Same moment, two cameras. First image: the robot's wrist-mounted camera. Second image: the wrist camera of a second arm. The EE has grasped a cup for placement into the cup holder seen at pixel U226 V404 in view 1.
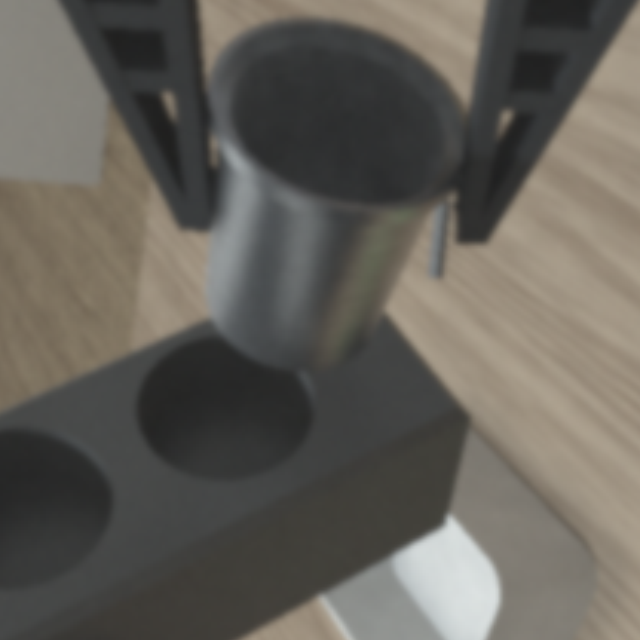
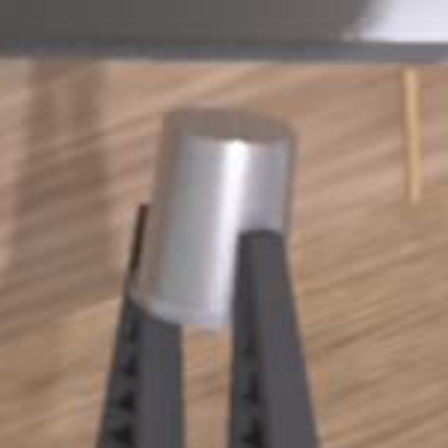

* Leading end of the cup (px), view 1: [292, 301]
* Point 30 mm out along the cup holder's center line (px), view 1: [210, 254]
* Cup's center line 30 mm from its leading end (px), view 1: [340, 122]
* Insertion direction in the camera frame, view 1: [-0.05, 0.45, 0.89]
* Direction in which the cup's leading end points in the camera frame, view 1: [-0.24, 0.44, 0.86]
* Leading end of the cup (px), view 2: [230, 124]
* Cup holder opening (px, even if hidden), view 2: [226, 42]
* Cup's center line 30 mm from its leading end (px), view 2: [211, 284]
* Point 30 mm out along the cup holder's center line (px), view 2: [223, 229]
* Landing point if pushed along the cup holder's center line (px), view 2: [231, 41]
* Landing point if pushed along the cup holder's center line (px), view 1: [293, 365]

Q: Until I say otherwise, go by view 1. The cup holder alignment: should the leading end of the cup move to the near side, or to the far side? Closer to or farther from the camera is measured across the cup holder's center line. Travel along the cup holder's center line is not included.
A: Near side

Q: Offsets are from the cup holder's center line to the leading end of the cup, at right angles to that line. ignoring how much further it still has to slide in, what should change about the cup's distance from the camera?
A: make it closer

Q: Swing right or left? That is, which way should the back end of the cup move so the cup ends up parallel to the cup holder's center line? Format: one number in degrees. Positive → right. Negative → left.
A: -10.6
